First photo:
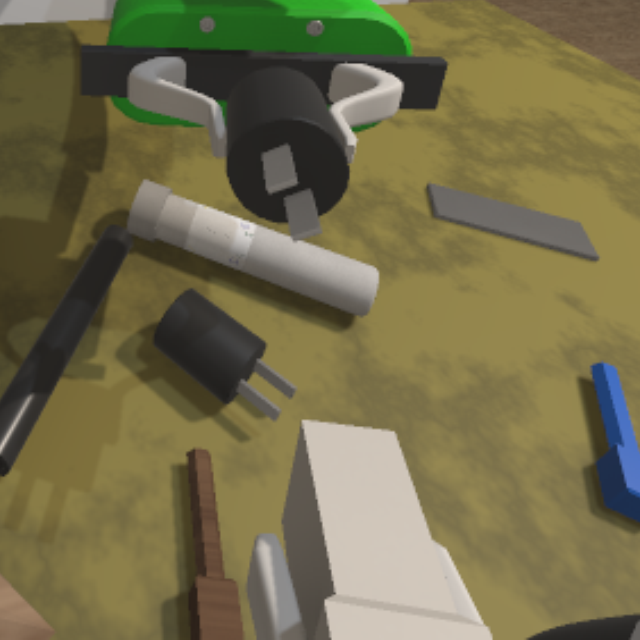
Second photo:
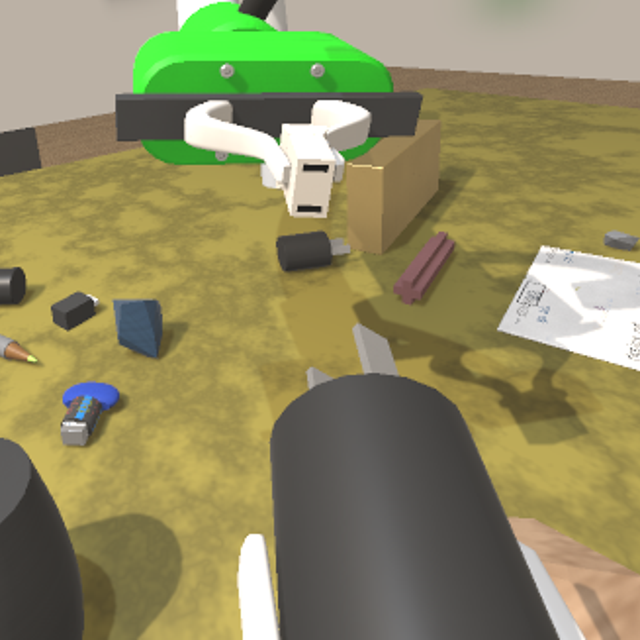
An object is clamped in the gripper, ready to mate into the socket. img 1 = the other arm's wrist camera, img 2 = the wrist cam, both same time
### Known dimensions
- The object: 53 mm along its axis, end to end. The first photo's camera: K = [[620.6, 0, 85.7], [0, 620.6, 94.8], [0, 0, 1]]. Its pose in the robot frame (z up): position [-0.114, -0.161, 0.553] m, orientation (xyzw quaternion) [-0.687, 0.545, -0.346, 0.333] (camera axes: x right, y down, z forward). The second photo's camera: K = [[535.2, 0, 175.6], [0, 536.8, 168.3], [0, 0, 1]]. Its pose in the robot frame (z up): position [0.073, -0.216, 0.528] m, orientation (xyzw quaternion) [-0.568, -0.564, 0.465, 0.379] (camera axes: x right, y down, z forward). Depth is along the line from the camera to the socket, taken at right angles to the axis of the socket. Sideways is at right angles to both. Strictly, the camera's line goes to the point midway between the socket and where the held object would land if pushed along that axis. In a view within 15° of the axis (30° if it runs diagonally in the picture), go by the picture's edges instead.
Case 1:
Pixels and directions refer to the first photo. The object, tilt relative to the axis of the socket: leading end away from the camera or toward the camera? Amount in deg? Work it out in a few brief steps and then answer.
Leading end at (294, 211)
50 mm back along its center line: (276, 117)
If it were straight, that would be at (266, 112)
The difference has a component of 6.2 px away from the camera
At about 3.2 px/mm, that's 6.2 / 3.2 = 1.9 mm
Its back end leans asin(1.9 / 50) = 2° that way, so its leading end points toward the camera
=> toward, 2°

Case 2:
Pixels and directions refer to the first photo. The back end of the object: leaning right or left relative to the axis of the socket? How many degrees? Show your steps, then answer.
Leading end at (294, 211)
50 mm back along its center line: (276, 117)
If it were straight, that would be at (266, 112)
The difference has a component of 8.3 px right
At about 3.67 px/mm, that's 8.3 / 3.67 = 2.3 mm
Its back end leans asin(2.3 / 50) = 3° that way, so its leading end points left
=> right, 3°

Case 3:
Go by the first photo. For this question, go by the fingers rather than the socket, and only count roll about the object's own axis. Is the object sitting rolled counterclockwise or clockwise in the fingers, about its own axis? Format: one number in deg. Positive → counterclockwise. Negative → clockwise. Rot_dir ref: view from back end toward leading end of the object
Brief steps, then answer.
Across its leading end, its midline runs from (280, 216) to (309, 207)
Square in the fingers, that would run from (278, 210) to (310, 213)
So it's rolled about 30° clockwise
=> -30

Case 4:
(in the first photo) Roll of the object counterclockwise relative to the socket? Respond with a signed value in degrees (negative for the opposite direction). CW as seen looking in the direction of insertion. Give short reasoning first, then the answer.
Across its leading end, its midline runs from (280, 216) to (309, 207)
Matched to the socket, that would run from (278, 210) to (310, 213)
So it's rolled about 30° clockwise
=> -30

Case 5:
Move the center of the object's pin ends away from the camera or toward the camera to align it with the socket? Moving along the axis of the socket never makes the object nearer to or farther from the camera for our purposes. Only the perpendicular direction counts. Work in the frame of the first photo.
toward
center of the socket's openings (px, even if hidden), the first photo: (334, 478)
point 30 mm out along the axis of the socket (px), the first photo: (295, 305)
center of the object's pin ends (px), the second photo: (345, 354)
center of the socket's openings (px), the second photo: (312, 188)
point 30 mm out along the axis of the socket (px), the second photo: (336, 249)
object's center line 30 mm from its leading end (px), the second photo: (385, 530)
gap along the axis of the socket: 60.8 mm
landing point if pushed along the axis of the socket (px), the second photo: (294, 193)
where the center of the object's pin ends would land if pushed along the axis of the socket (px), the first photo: (373, 494)
